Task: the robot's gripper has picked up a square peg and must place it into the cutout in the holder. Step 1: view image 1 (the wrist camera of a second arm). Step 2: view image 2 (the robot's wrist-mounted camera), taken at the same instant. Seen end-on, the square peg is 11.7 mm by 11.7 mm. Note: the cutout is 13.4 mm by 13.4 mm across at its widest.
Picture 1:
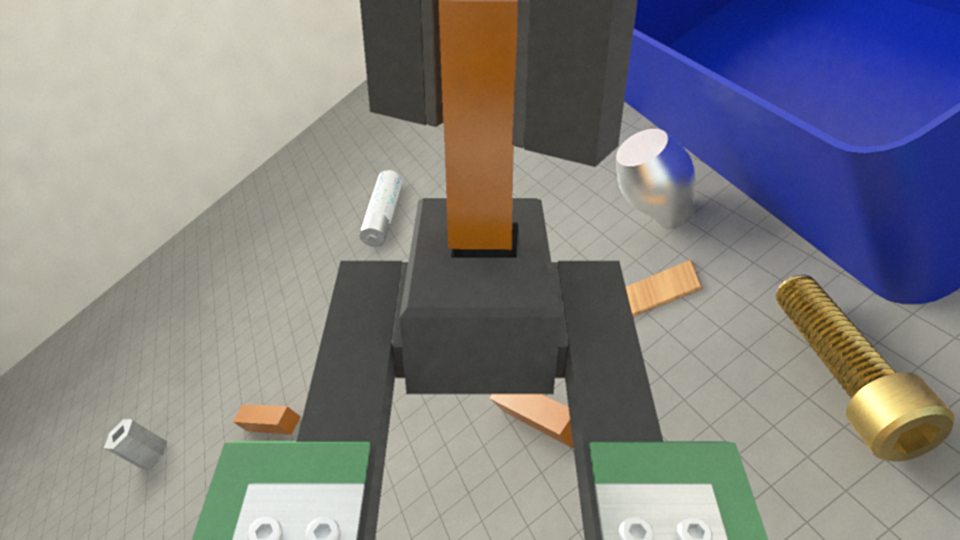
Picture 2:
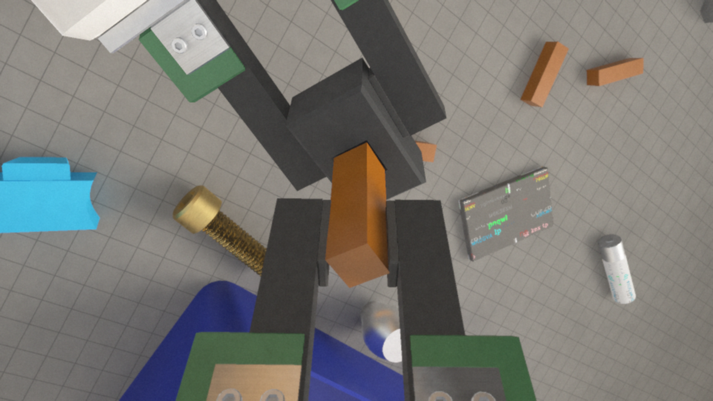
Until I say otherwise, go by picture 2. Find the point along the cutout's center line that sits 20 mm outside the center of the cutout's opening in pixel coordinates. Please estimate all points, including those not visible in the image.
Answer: (358, 204)
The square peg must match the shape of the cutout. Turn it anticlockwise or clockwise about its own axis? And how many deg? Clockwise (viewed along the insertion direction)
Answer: 2 degrees anticlockwise
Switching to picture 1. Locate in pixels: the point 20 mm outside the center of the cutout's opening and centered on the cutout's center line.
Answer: (486, 145)
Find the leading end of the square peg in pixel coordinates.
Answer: (480, 232)
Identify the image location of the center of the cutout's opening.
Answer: (485, 239)
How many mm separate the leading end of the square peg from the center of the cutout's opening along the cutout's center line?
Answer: 3 mm
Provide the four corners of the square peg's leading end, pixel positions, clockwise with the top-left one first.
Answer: (452, 216), (510, 217), (511, 249), (448, 248)
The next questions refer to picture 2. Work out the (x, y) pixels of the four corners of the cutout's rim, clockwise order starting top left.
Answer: (330, 158), (366, 139), (387, 169), (352, 186)
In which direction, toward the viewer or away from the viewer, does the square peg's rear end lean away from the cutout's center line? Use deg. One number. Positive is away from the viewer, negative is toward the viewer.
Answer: -1
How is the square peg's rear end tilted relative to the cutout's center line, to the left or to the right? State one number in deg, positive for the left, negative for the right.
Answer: 0
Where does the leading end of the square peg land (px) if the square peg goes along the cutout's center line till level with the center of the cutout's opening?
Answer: (359, 159)
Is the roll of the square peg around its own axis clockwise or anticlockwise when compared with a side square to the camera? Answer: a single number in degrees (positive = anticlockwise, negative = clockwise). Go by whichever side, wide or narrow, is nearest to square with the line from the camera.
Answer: +30
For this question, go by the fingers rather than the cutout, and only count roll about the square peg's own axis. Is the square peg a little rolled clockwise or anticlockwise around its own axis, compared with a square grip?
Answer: Anticlockwise
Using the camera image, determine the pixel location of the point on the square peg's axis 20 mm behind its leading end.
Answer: (358, 204)
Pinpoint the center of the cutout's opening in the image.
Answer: (359, 164)
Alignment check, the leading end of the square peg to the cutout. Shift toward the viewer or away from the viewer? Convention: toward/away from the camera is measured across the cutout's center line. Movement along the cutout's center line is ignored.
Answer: Away
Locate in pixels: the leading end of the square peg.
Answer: (359, 163)
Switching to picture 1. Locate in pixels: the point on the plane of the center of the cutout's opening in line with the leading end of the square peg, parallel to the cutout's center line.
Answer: (480, 244)
